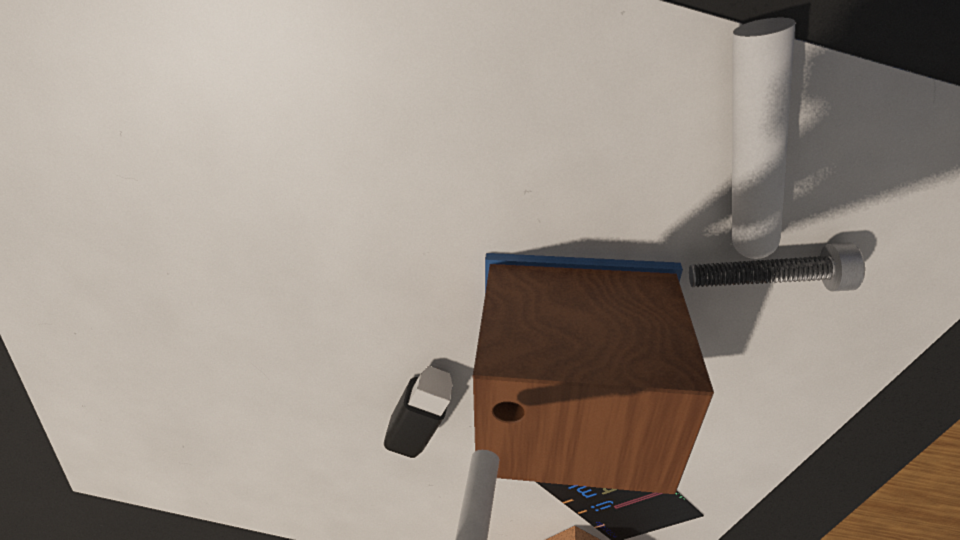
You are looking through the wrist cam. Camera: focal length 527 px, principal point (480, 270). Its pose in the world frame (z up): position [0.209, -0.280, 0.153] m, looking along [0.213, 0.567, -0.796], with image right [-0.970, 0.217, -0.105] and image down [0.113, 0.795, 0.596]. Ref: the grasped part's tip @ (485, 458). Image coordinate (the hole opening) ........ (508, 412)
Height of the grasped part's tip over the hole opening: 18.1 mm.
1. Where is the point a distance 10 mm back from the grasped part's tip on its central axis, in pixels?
(479, 494)
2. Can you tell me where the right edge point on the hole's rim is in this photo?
(524, 414)
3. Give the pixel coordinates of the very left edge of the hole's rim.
(492, 410)
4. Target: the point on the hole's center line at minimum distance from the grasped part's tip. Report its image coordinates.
(504, 469)
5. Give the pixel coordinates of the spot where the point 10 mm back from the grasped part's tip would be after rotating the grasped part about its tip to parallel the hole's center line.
(481, 495)
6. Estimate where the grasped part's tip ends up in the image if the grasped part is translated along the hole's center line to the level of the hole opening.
(491, 401)
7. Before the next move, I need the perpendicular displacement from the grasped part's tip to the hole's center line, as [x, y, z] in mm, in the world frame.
[-3.9, 5.0, 0.0]
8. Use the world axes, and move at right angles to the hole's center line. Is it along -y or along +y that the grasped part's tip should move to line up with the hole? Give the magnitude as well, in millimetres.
5 mm +y
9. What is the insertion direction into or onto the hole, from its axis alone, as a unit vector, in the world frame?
[0.00, 0.00, -1.00]
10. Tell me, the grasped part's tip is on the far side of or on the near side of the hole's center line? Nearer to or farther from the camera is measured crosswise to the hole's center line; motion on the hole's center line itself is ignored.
Near side
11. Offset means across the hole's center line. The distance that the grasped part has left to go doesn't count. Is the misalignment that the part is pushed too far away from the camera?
No
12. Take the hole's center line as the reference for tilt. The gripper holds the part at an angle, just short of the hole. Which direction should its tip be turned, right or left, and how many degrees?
Left, 3 degrees
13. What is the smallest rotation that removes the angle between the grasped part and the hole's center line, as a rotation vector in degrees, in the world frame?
[-1, -3, 0]
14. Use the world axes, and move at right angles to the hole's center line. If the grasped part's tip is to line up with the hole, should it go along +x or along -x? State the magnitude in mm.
4 mm -x
